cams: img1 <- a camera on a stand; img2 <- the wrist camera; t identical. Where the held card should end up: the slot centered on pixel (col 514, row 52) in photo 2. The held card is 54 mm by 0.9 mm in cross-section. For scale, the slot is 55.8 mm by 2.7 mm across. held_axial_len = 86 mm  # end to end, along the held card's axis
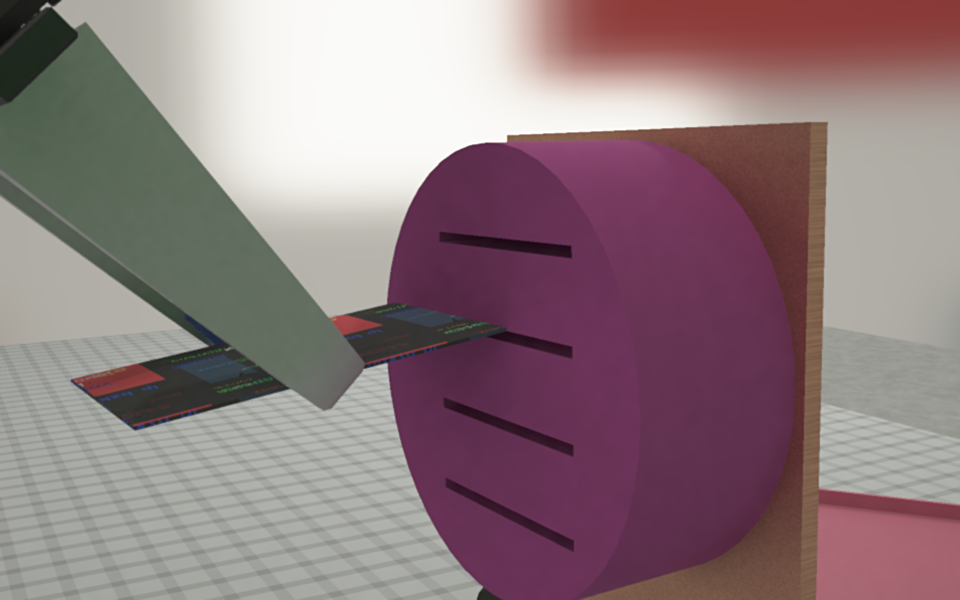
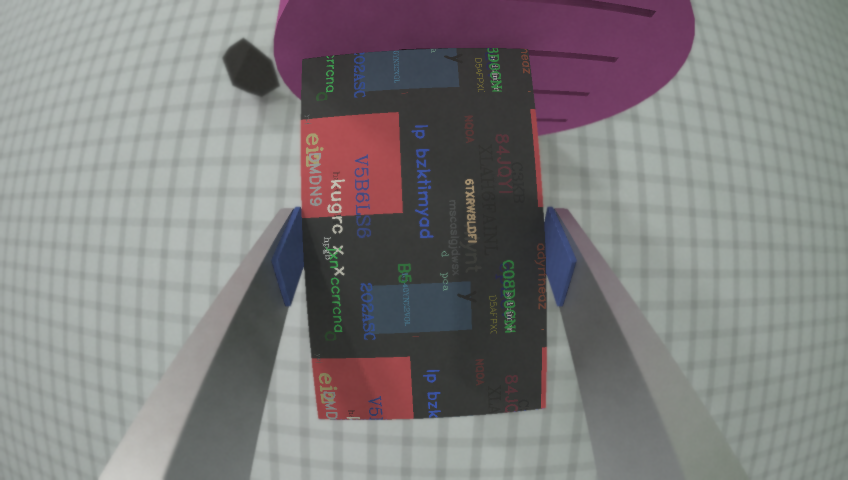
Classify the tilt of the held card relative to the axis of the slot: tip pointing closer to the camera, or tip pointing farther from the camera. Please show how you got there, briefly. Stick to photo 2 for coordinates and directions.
If it were straight, the held card would be seen about 57° from end-on
It's seen about 64° from end-on
Its rear end leans 64 - 57 = 7° farther from the camera, so its tip points closer to the camera
Final answer: Closer

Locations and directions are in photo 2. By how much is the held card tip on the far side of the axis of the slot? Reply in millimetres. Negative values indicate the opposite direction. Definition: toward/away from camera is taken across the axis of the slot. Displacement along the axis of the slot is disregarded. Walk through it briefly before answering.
Photo 2: tip at (415, 49), slot at (514, 52)
Photo 1: tip at (446, 315), slot at (500, 335)
Let g be the gap along the axis, d the offset away from photo 2's camera, and s the offset to the right in photo 2
s ≈ -23.6 mm
In photo 2 it looks -3.8 mm out along the axis: 0.85 g + 0.52 d + 0.07 s = -3.8
In photo 1 it looks -6.6 mm across the axis (down is positive): 1.0 d + 0.07 s = -6.6
Solving: g = 0.5 mm, d = -4.9 mm
Final answer: -4.9

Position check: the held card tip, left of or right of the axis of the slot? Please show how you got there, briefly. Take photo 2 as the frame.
Tip at (415, 49), slot at (514, 52)
Gap along the axis ≈ 0.6 mm
Pushed straight in, it lands at (415, 47)
Its miss has a component of 99.1 px left
Scale that way ≈ 4.19 px/mm
Offset = 99.1 / 4.19 = 23.7 mm
Final answer: Left
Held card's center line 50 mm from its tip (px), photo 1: (259, 362)
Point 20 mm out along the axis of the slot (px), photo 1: (425, 344)
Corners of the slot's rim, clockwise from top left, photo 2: (399, 49), (618, 57), (614, 62), (399, 55)
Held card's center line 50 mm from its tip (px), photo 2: (425, 264)
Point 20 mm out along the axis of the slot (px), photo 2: (523, 126)
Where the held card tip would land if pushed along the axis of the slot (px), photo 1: (448, 315)
